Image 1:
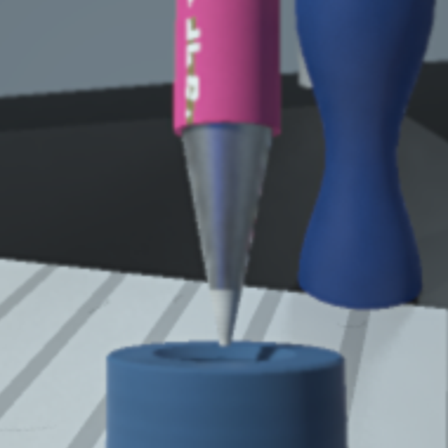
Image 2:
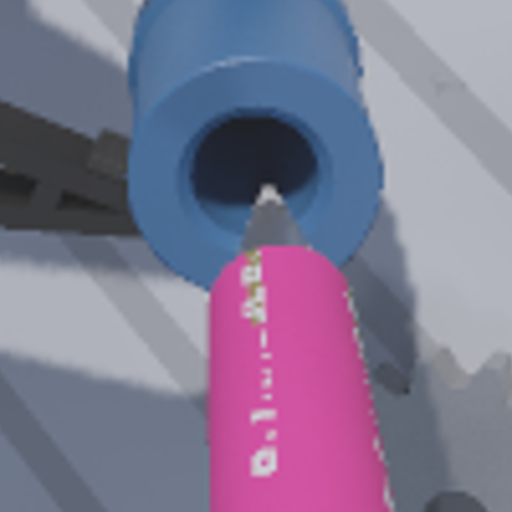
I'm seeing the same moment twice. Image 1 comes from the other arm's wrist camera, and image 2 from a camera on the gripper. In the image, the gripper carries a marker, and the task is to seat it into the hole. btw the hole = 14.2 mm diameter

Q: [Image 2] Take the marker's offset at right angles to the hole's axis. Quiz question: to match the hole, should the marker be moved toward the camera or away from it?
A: Toward it
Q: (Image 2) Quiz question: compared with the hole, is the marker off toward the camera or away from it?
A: Away from it
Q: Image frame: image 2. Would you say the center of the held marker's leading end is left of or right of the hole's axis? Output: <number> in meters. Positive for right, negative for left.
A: 0.001
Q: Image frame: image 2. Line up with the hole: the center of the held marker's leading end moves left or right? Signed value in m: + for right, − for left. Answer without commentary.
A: -0.001
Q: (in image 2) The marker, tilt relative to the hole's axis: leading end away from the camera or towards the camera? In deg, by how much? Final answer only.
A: 1.5 deg towards
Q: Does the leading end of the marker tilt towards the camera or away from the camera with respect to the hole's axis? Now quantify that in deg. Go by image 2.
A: 1.5 deg towards
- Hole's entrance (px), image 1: (223, 352)
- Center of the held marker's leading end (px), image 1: (225, 344)
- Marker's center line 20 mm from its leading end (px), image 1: (226, 181)
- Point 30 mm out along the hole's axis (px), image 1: (220, 106)
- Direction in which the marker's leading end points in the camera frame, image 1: [-0.02, 0.99, -0.15]
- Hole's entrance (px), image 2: (255, 181)
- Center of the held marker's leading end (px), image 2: (268, 191)
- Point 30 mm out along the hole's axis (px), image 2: (267, 311)
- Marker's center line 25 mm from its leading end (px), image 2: (280, 305)
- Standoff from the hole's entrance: 0.001 m
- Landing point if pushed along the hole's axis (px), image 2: (268, 189)
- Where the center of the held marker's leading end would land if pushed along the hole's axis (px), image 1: (225, 351)
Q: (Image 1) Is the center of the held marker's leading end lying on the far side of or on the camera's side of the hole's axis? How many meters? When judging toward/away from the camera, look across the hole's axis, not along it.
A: 0.002 m to the far side
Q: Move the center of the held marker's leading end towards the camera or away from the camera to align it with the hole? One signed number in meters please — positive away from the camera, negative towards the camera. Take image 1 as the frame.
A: -0.002
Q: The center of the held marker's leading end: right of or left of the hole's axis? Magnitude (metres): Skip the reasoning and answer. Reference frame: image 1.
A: 0.000 m
